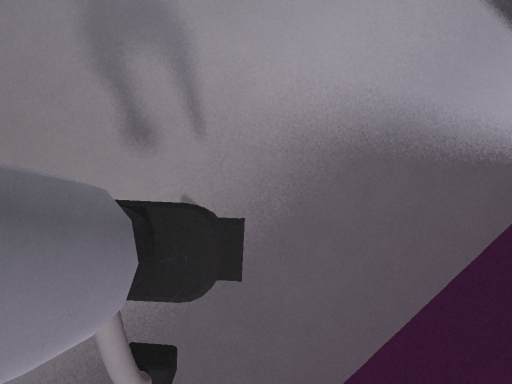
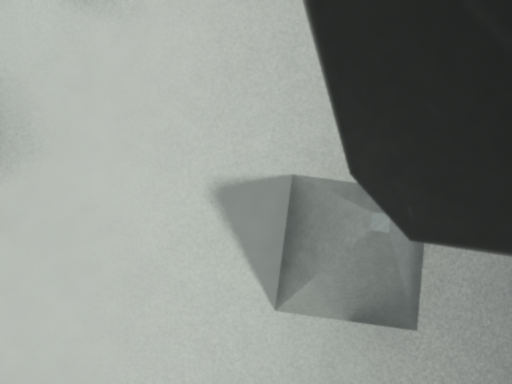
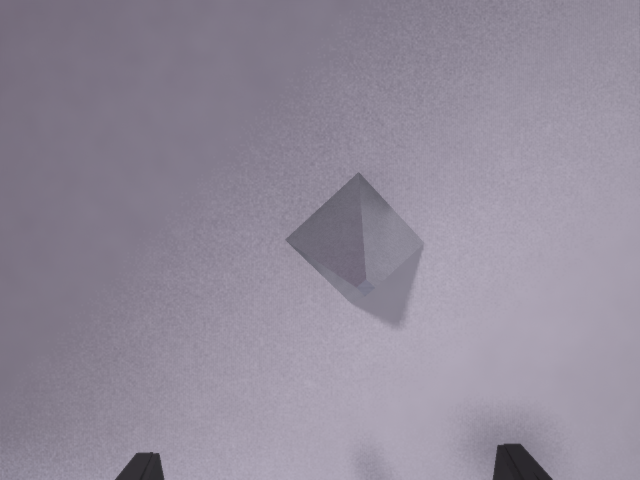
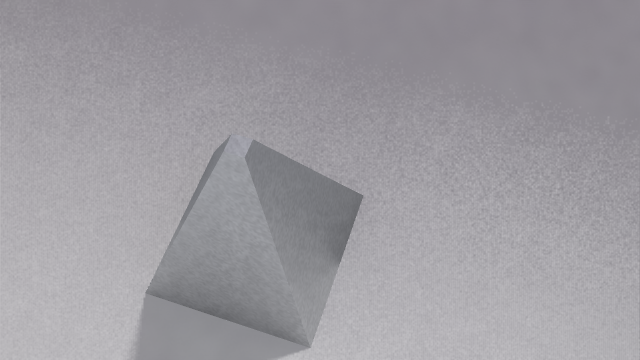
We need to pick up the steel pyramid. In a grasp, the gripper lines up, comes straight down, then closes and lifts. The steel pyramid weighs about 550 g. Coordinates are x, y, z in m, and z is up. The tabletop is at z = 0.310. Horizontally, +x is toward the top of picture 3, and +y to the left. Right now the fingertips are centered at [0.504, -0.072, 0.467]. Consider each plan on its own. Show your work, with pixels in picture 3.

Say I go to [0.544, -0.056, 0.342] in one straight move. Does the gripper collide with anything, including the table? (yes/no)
Path of the gripper's tip: [328, 475] to [287, 183]
Height above the table: 0.157 m to 0.032 m
Nothing is in the way.
Answer: no

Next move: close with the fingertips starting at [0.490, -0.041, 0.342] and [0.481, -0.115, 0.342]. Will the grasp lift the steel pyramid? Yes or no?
Open fingertips: [260, 289] and [406, 304]
Their height above the table: 0.032 m
Way in: clear.
The fingers overlap it by 0.013 m from their tips.
They meet a corner or a slope.
That's too steep for friction to hold.
Answer: No
